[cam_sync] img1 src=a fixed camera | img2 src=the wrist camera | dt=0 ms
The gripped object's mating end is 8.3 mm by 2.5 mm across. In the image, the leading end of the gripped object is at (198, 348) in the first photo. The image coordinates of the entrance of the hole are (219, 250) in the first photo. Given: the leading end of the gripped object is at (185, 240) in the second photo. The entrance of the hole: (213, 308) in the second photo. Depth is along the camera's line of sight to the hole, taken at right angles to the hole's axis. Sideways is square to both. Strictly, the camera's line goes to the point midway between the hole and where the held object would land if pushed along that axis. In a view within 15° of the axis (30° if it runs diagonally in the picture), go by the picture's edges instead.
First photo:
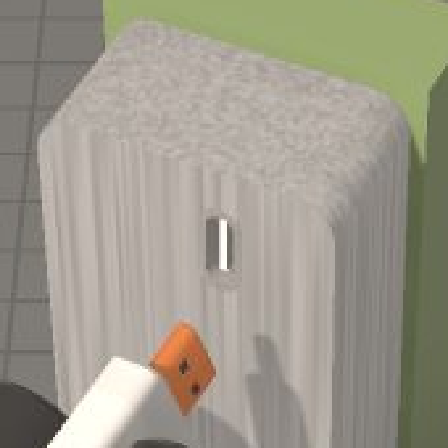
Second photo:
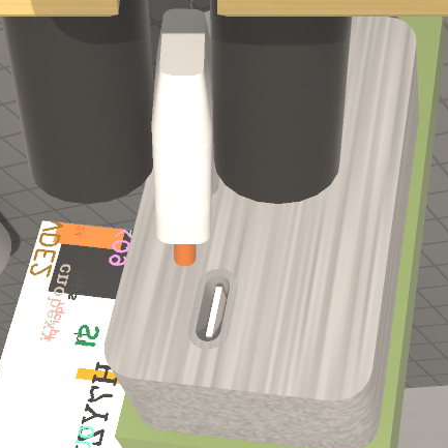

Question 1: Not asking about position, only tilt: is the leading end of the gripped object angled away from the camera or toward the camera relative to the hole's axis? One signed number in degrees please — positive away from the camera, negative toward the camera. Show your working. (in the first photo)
Leading end at (198, 348)
10 mm back along its center line: (141, 426)
If it were straight, that would be at (150, 416)
The difference has a component of 16.8 px away from the camera
At about 6.18 px/mm, that's 16.8 / 6.18 = 2.7 mm
Its back end leans asin(2.7 / 10) = 16° that way, so its leading end points toward the camera
Answer: -16
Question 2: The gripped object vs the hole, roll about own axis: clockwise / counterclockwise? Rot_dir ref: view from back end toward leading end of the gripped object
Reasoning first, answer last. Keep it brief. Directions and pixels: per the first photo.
Across its leading end, its midline runs from (188, 344) to (208, 351)
Matched to the hole, that would run from (187, 342) to (209, 353)
So it's rolled about 11° counterclockwise
Answer: counterclockwise
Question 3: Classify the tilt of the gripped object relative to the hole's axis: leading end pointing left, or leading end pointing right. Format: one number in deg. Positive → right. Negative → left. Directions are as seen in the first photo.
1
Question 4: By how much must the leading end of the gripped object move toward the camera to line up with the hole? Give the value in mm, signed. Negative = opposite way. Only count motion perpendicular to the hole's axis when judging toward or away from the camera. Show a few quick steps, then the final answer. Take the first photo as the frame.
The first photo: leading end at (198, 348), hole at (219, 250)
The second photo: leading end at (185, 240), hole at (213, 308)
Let g be the gap along the axis, d the offset away from the first photo's camera, and s the offset to the right in the first photo
s ≈ 3.8 mm
In the first photo it looks 8.8 mm out along the axis: 0.77 g + 0.64 d - 0.01 s = 8.8
In the second photo it looks -0.2 mm across the axis (right is positive): 0.81 d - 0.58 s = -0.2
Solving: g = 9.4 mm, d = 2.5 mm
Answer: 2.5
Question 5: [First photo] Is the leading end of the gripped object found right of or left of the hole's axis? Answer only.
right
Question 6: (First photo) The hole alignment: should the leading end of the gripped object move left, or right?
left
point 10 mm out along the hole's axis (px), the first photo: (173, 316)
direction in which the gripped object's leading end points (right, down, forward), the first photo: [0.56, -0.79, 0.27]
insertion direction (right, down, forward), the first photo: [0.48, -0.71, 0.52]
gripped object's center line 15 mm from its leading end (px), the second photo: (184, 146)
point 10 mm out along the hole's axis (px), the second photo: (198, 269)
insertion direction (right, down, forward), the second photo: [0.15, 0.51, 0.85]
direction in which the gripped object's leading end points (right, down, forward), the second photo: [-0.03, 0.69, 0.73]
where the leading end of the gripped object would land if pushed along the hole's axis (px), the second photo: (200, 278)
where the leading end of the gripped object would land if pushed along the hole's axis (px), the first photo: (241, 285)
